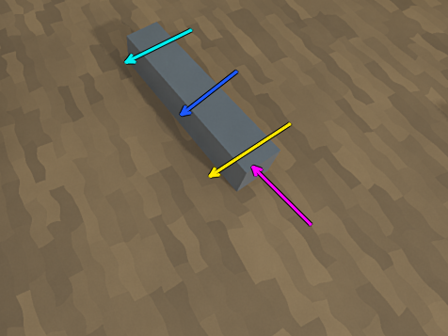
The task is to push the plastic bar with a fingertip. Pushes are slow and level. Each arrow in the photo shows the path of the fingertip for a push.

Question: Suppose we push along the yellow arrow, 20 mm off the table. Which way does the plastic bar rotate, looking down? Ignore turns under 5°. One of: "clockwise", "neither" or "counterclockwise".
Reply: clockwise
